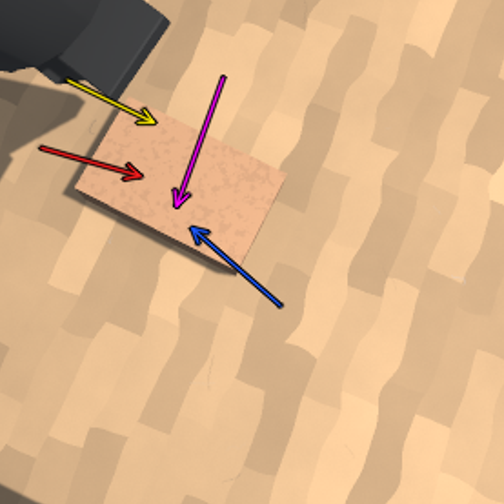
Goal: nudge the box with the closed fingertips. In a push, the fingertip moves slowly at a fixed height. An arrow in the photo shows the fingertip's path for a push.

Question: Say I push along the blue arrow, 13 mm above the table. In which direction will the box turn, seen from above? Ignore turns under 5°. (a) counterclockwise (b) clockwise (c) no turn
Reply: b
